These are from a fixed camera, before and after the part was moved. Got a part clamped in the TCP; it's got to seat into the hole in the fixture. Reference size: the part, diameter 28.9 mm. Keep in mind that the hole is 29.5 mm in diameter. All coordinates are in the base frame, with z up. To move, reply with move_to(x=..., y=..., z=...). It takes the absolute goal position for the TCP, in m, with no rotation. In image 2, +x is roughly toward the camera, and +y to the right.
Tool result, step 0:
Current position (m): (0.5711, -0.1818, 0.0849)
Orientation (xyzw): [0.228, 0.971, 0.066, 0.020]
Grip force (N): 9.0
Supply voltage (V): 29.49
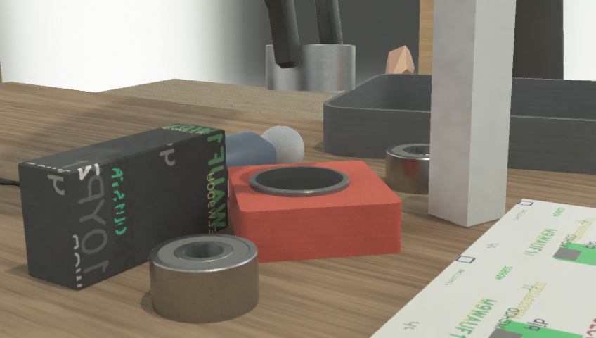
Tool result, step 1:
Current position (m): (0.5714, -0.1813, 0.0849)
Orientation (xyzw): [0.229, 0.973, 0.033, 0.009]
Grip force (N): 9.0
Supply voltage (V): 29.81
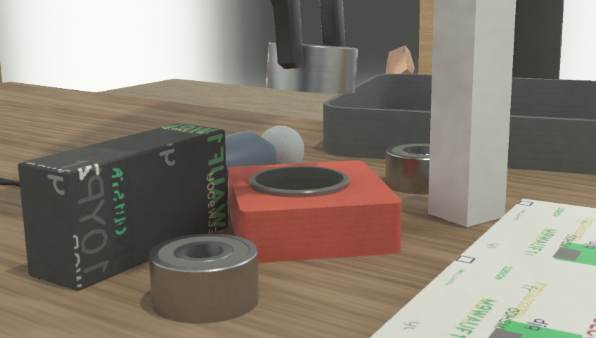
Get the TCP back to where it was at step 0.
move_to(x=0.5711, y=-0.1818, z=0.0849)
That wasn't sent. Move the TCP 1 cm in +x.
move_to(x=0.5814, y=-0.1813, z=0.0849)
